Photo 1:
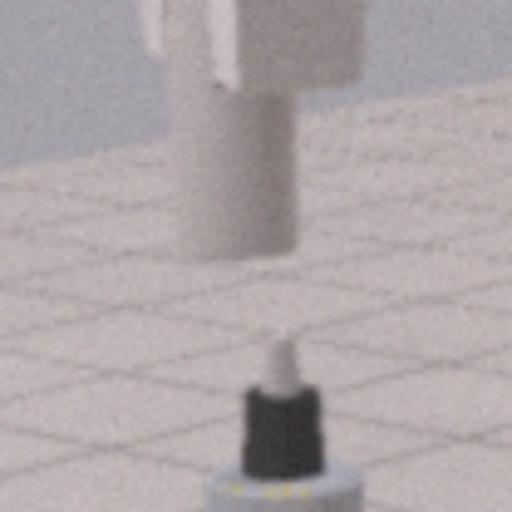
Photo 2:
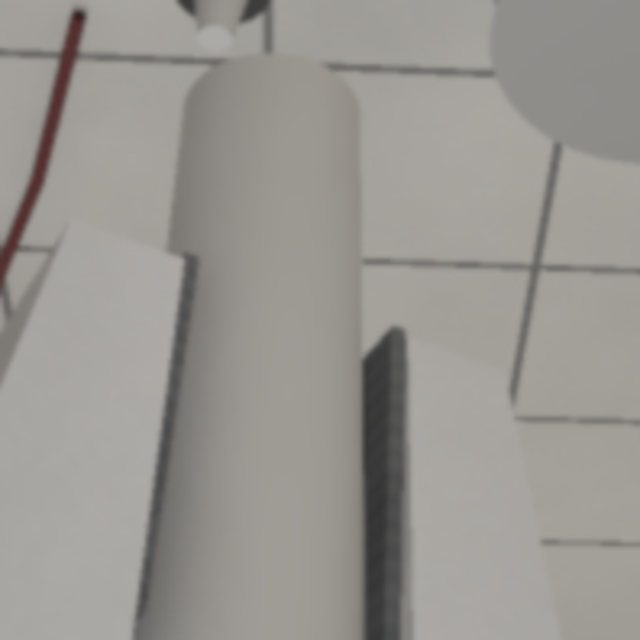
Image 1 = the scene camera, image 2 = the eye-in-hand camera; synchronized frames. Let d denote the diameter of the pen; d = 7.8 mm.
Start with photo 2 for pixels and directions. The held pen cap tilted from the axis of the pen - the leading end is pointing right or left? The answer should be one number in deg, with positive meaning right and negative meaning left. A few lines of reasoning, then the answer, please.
Leading end at [272, 113]
30 mm back along its center line: [247, 565]
If it were straight, that would be at [229, 561]
The difference has a component of 18.9 px right
At about 20.8 px/mm, that's 18.9 / 20.8 = 0.9 mm
Its rear end leans asin(0.9 / 30) = 2° that way, so its leading end points left
Final answer: -2
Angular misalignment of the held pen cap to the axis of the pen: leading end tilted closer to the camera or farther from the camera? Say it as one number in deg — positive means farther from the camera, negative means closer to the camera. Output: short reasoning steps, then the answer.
If it were straight, the held pen cap would be seen about 46° from end-on
It's seen about 47° from end-on
Its rear end leans 47 - 46 = 1° farther from the camera, so its leading end points closer to the camera
Final answer: -1
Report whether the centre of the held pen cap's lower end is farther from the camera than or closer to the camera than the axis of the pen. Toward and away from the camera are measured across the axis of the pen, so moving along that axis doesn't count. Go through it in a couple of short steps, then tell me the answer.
Photo 2: leading end at [272, 113], pen at [214, 38]
Photo 1: leading end at [238, 251], pen at [280, 336]
Let g be the gap along the axis, d the offset away from photo 2's camera, and s the offset to the right in photo 2
s ≈ 4.3 mm
In photo 2 it looks 4.2 mm out along the axis: 0.69 g + 0.73 d - 0.02 s = 4.2
In photo 1 it looks 7.8 mm out along the axis: 0.98 g + 0.13 d + 0.16 s = 7.8
Solving: g = 7.4 mm, d = -1.1 mm
Final answer: closer
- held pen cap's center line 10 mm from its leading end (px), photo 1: [234, 141]
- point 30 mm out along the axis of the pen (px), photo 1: [272, 4]
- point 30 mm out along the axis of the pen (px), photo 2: [157, 431]
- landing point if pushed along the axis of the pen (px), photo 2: [280, 33]
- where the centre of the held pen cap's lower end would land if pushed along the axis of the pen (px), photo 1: [241, 331]
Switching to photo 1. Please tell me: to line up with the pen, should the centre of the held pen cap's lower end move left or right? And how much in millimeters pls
right, 3.6 mm
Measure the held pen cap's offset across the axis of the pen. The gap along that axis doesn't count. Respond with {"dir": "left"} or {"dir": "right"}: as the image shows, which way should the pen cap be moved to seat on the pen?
{"dir": "right"}
